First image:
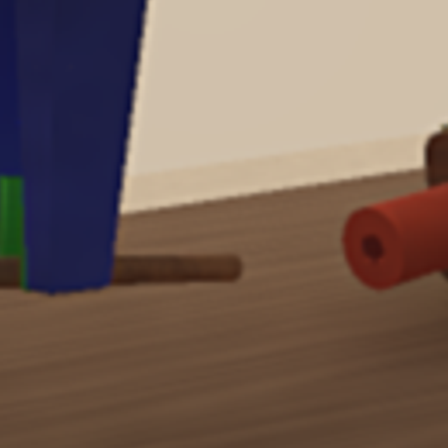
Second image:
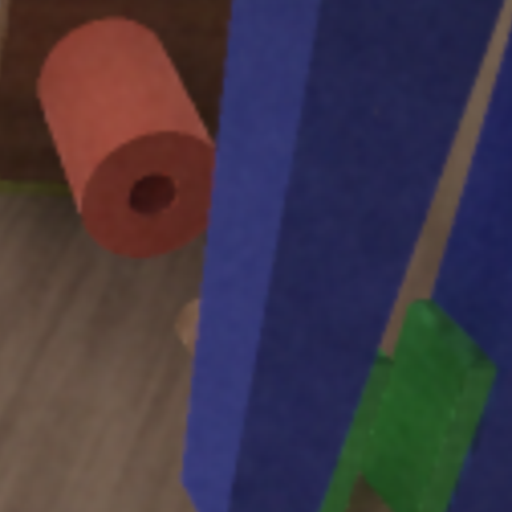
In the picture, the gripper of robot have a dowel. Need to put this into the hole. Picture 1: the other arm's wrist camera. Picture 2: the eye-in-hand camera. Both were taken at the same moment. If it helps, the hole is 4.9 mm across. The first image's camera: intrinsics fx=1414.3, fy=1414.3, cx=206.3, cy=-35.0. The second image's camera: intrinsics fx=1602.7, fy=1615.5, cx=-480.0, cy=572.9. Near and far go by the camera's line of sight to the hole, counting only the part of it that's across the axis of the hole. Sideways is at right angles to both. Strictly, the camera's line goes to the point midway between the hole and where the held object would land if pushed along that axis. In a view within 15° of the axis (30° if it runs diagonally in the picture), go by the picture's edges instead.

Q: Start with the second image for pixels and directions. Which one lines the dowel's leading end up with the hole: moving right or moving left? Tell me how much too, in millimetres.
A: 1 mm right
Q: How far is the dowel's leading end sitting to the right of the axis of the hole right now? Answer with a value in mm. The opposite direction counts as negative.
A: -1
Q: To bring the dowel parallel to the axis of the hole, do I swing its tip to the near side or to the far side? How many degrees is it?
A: Unclear from this view: probably between 17 degrees to the near side and 26 degrees to the far side. A closer look or another angle would help.
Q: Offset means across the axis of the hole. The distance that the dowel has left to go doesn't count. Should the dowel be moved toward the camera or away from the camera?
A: away from the camera
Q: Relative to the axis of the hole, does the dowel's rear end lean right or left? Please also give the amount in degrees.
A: Hard to tell from this view: probably between 20 degrees left and 23 degrees right. I'd look again from closer, or from another side.
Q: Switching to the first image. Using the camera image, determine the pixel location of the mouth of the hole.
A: (372, 248)
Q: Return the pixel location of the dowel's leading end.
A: (236, 267)
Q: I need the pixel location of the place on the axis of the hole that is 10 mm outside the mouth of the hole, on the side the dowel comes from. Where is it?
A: (332, 261)
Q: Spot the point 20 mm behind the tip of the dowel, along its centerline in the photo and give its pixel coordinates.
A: (139, 269)
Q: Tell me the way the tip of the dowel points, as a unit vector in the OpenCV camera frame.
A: [0.77, 0.12, 0.63]
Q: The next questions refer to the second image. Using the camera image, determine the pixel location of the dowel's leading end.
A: (200, 319)
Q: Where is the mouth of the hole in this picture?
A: (153, 196)
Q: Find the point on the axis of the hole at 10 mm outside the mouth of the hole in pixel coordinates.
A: (173, 242)
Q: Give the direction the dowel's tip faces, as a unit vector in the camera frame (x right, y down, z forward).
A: [0.09, -0.49, 0.87]
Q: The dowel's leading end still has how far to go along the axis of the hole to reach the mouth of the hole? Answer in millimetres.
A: 30 mm
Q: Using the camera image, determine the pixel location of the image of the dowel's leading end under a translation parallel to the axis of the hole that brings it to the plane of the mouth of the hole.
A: (135, 170)
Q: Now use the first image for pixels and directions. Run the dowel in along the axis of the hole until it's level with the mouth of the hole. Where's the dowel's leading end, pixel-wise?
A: (360, 230)
